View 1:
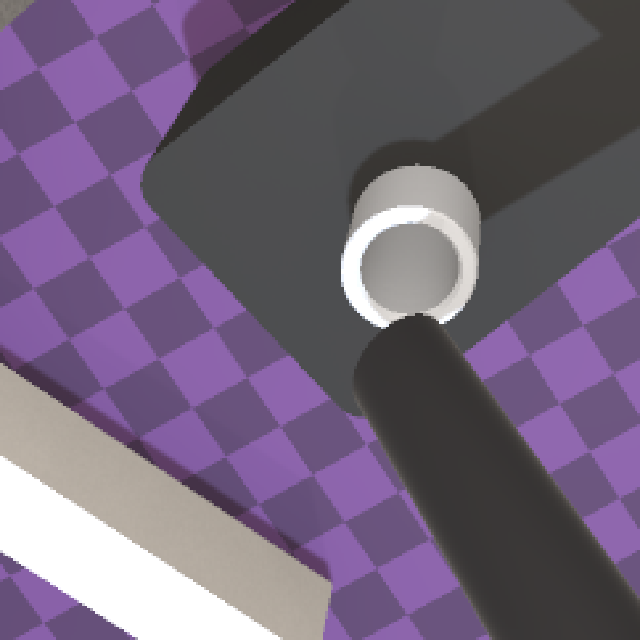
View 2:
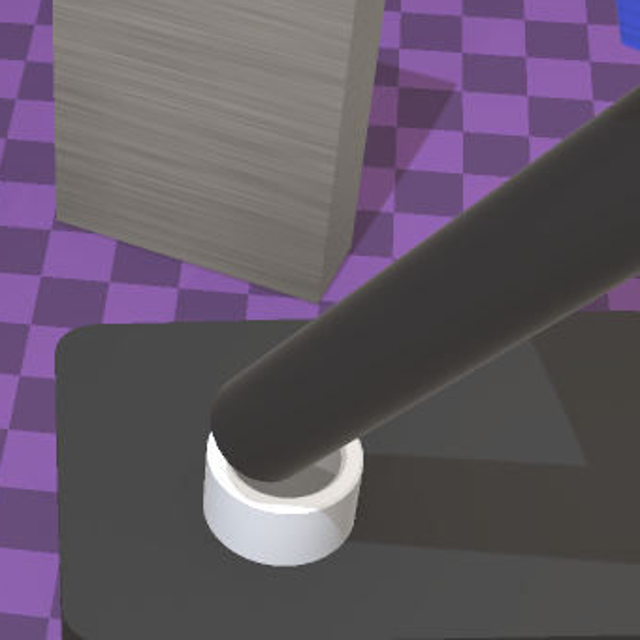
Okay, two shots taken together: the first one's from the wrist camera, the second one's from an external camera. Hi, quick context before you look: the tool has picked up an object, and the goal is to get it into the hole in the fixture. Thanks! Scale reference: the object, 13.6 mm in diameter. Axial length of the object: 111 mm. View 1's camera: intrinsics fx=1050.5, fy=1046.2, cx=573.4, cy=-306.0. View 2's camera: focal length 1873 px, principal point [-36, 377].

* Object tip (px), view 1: [400, 363]
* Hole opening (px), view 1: [409, 271]
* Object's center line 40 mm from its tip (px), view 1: [567, 622]
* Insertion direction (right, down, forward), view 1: [-0.05, -0.11, 0.99]
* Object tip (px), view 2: [262, 427]
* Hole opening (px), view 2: [285, 451]
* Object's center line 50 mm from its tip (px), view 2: [507, 267]
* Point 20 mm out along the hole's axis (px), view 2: [298, 339]
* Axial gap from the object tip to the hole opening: 10 mm
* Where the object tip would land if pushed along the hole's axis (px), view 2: [256, 481]
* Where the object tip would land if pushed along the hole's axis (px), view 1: [408, 311]

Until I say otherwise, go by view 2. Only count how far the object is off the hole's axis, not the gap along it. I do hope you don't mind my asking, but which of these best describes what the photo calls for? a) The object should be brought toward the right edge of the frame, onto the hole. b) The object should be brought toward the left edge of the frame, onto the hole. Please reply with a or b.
a

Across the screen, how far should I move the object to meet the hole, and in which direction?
3 mm to the right

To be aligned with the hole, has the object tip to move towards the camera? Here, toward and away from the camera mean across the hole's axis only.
No

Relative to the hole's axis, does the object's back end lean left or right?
Right

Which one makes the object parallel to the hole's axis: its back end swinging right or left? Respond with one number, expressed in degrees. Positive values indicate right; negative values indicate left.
-26

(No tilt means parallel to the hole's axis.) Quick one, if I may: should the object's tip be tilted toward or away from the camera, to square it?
Toward

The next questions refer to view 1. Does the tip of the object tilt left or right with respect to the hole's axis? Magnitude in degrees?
Left, 31 degrees

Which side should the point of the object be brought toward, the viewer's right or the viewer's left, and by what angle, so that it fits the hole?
The viewer's right, 31°
